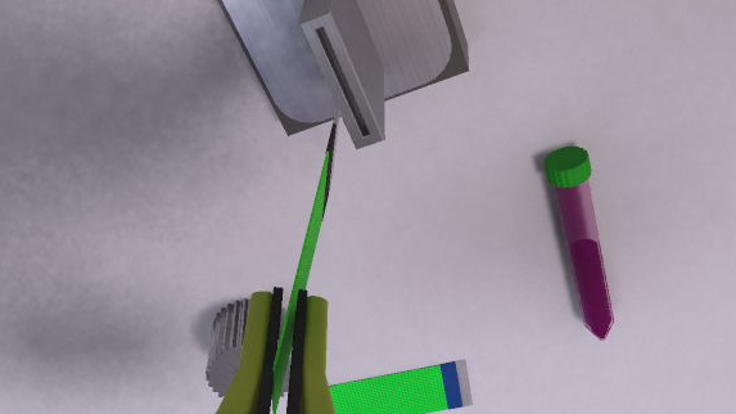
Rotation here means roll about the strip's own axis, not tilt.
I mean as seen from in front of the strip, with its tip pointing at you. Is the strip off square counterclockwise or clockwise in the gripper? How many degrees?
clockwise, 2°
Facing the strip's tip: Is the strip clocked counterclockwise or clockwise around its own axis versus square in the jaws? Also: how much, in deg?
clockwise, 2°
